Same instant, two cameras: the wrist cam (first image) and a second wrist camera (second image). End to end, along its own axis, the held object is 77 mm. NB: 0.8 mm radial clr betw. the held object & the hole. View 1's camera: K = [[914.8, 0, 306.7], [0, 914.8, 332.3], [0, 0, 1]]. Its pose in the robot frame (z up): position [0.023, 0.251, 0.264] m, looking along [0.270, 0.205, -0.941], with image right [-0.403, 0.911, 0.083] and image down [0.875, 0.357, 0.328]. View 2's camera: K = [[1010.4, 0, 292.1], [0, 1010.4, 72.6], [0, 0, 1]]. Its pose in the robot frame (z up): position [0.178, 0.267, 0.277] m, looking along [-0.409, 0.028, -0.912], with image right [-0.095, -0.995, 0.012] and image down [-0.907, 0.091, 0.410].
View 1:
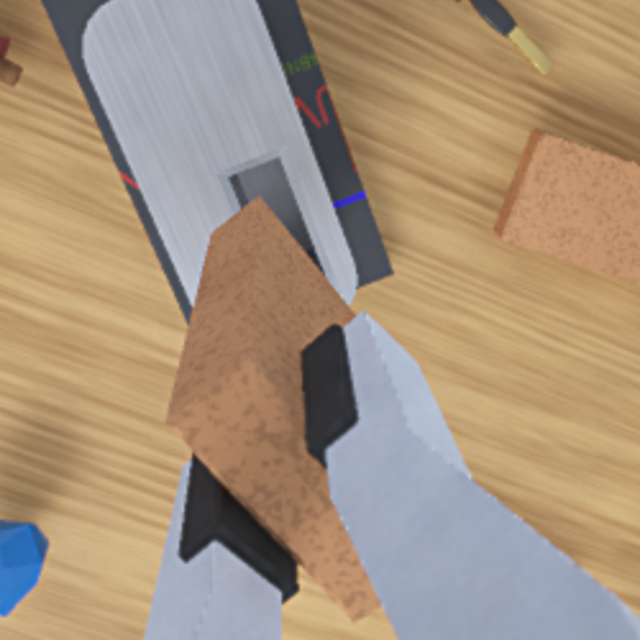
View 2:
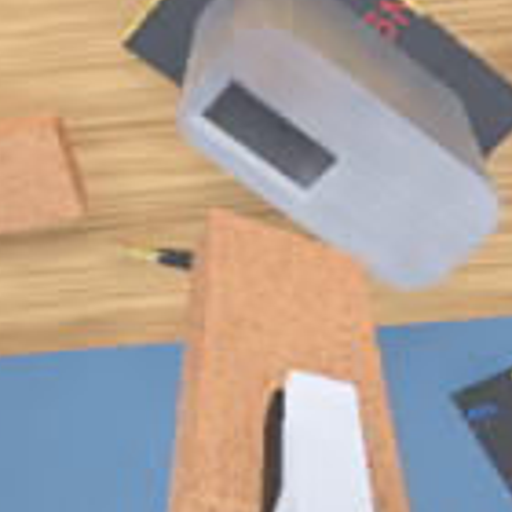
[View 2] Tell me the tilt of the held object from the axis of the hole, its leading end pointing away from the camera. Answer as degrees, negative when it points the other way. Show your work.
Leading end at [277, 251]
30 mm back along its center line: [281, 341]
If it were straight, that would be at [276, 348]
The difference has a component of 6.7 px toward the camera
At about 4.54 px/mm, that's 6.7 / 4.54 = 1.5 mm
Its tail end leans asin(1.5 / 30) = 3° that way, so its leading end points away from the camera
Final answer: 3
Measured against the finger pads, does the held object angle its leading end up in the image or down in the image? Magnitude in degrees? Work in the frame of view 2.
up, 3°
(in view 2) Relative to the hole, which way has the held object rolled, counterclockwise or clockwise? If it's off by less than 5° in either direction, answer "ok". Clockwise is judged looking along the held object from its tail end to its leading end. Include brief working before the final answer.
Across its leading end, its midline runs from [207, 227] to [344, 274]
Matched to the hole, that would run from [218, 210] to [333, 290]
So it's rolled about 17° counterclockwise
Final answer: counterclockwise
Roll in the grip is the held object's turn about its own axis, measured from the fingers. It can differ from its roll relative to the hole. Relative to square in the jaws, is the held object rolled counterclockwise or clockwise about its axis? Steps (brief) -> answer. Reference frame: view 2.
Across its leading end, its midline runs from [207, 227] to [344, 274]
Square in the fingers, that would run from [205, 234] to [347, 268]
So it's rolled about 6° clockwise
Final answer: clockwise
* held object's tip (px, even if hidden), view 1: [291, 280]
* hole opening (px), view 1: [281, 236]
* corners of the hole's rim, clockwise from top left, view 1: [227, 178], [280, 157], [331, 292], [282, 311]
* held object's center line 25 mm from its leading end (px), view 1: [294, 329]
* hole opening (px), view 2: [270, 141]
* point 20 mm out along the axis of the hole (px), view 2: [269, 182]
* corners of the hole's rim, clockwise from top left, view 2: [232, 83], [339, 162], [306, 196], [199, 119]
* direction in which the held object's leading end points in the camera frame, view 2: [-0.04, -0.37, 0.93]
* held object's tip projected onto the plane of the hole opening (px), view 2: [277, 146]
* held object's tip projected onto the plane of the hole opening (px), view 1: [278, 227]
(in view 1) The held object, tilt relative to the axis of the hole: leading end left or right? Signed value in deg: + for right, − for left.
3
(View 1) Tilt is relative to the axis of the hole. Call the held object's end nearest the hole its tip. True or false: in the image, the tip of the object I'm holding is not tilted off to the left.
True
